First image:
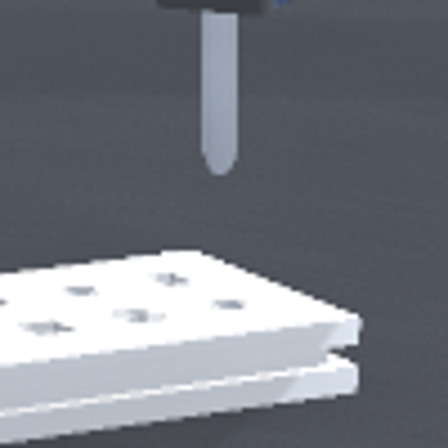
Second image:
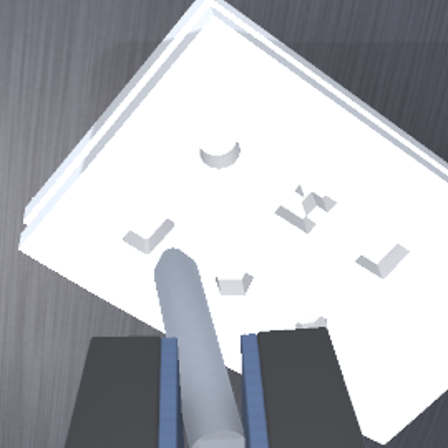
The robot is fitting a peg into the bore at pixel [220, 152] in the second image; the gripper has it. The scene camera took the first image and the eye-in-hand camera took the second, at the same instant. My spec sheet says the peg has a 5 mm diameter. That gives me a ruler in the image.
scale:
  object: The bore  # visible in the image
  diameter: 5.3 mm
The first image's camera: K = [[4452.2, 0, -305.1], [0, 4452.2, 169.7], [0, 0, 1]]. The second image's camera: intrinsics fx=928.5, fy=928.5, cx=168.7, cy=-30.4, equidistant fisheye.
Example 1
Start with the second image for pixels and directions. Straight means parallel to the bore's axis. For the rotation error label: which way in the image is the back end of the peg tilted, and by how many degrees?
Right, 5°
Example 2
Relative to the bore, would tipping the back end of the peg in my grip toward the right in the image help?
No
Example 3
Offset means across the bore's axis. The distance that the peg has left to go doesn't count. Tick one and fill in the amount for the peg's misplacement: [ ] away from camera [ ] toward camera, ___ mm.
Away from camera, 3.2 mm
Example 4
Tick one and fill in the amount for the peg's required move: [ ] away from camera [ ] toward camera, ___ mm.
Toward camera, 3.2 mm
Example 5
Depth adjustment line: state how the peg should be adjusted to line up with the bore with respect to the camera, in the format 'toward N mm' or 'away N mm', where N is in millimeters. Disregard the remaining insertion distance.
toward 3.2 mm
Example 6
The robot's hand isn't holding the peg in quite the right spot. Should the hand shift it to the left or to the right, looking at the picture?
It should shift it to the right.
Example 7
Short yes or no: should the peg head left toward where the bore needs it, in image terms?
No
